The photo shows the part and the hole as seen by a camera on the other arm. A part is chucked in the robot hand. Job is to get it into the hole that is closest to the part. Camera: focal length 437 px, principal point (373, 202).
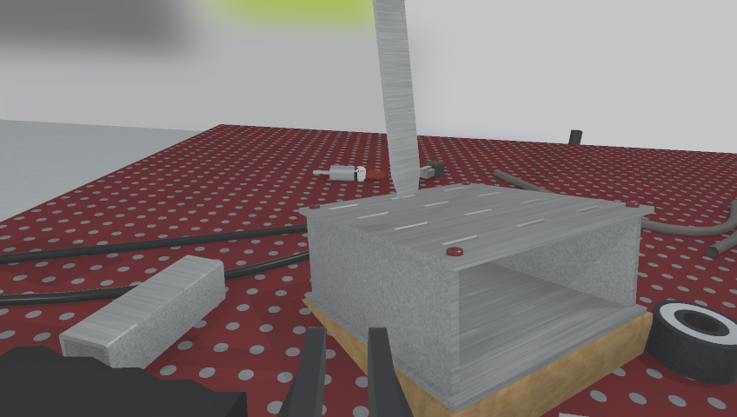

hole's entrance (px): (413, 226)
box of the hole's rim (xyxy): [395, 222, 431, 230]
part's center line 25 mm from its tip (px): (401, 123)
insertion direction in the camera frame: [0.05, 0.98, 0.18]
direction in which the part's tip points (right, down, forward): [0.11, 0.98, 0.19]
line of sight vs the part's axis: 80°
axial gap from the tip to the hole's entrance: 12 mm
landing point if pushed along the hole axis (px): (409, 226)
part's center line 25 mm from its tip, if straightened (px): (406, 123)
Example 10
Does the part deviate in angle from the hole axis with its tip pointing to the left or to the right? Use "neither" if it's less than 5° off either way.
neither
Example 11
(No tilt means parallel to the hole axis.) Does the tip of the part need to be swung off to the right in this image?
No.
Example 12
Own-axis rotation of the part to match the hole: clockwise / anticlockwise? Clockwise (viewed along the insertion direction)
clockwise
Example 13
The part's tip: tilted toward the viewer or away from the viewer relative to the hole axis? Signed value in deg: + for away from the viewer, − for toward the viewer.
1
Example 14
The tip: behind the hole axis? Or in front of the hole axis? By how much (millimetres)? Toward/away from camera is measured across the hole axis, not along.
1 mm in front
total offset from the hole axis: 2 mm
